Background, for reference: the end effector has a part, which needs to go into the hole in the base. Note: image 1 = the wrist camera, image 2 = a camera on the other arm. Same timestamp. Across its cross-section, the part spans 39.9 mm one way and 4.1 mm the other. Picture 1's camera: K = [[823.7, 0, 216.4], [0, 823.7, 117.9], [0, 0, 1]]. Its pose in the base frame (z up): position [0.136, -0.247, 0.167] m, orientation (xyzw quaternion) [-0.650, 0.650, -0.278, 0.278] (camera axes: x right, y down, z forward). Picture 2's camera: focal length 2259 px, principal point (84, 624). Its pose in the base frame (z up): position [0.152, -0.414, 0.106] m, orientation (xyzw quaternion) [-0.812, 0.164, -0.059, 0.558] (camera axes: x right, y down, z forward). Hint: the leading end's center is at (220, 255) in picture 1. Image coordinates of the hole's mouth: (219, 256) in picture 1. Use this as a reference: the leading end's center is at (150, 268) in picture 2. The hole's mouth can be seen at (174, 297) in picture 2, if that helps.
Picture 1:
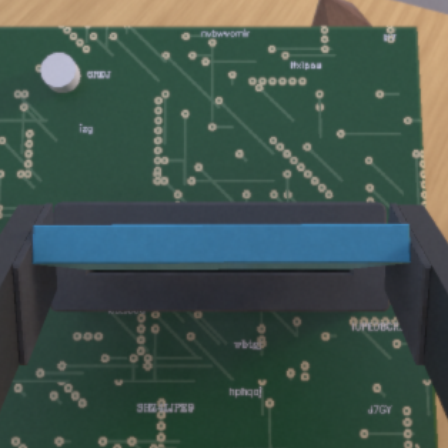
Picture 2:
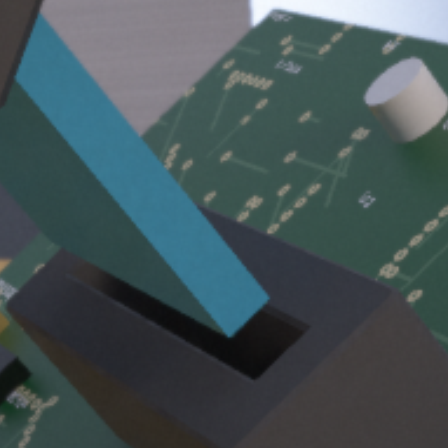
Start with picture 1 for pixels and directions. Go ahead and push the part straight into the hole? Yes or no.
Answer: Yes. It's lined up and straight, so guide it straight in.
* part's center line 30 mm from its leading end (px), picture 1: (221, 247)
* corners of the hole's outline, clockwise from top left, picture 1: (89, 239), (350, 239), (351, 272), (88, 272)
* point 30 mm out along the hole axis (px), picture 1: (220, 248)
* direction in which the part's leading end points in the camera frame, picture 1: [0.00, 0.20, 0.98]
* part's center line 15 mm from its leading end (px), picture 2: (32, 126)
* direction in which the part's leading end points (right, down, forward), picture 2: [0.61, 0.64, 0.46]
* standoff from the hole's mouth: 3.3 mm
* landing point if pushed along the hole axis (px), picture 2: (174, 297)
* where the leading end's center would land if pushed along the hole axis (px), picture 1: (219, 256)
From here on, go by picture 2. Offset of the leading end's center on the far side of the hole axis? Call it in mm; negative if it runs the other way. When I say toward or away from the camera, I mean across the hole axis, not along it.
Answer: 0.0
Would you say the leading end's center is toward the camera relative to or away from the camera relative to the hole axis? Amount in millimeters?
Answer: 0.0 mm
